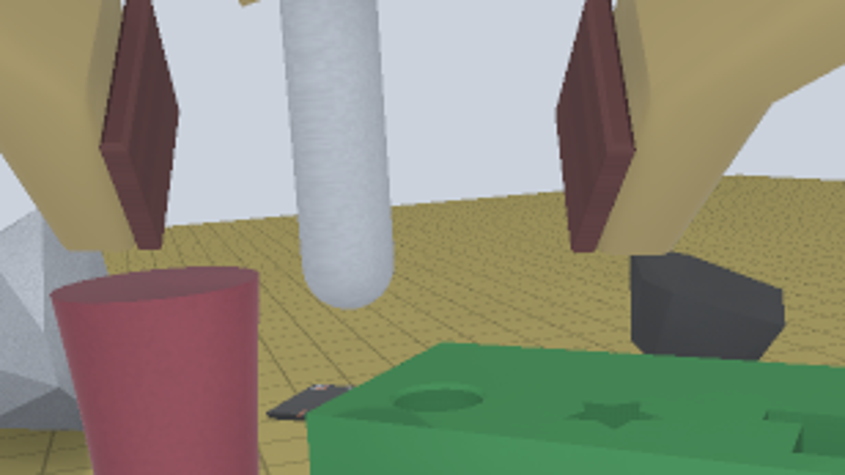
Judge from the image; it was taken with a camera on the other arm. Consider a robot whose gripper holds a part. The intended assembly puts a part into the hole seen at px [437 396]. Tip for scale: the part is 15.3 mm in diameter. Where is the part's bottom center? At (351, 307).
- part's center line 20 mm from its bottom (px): (342, 186)
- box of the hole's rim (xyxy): [393, 384, 482, 410]
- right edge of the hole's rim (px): (482, 394)
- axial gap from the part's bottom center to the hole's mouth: 18 mm
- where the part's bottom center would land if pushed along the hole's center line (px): (358, 409)
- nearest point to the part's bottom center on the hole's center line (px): (432, 296)
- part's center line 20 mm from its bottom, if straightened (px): (342, 186)
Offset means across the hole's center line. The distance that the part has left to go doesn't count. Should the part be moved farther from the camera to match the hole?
Yes
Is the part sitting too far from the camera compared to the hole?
No
